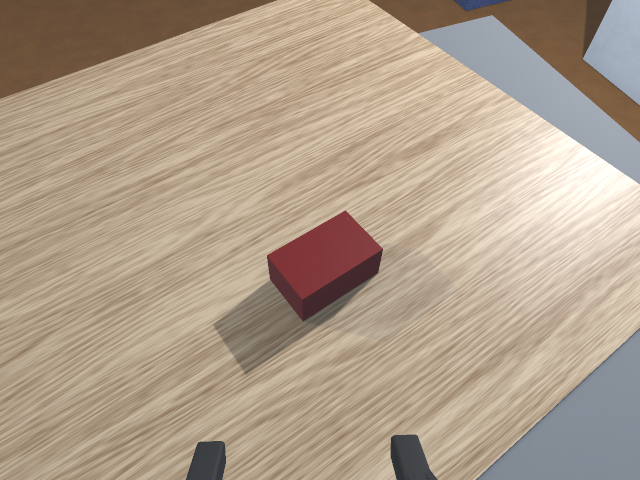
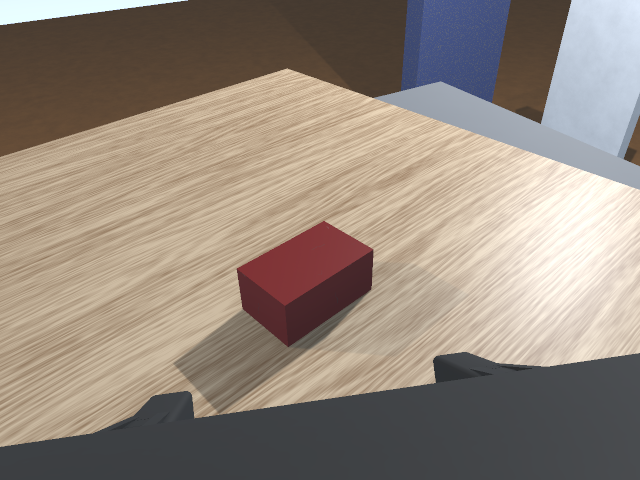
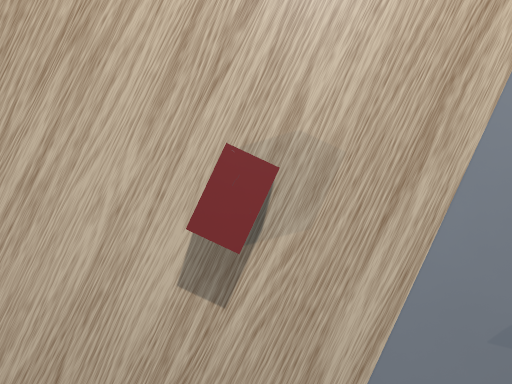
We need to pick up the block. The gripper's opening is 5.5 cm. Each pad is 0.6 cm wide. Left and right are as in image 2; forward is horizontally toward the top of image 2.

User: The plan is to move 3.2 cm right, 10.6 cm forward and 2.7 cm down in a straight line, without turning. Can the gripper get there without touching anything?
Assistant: Yes
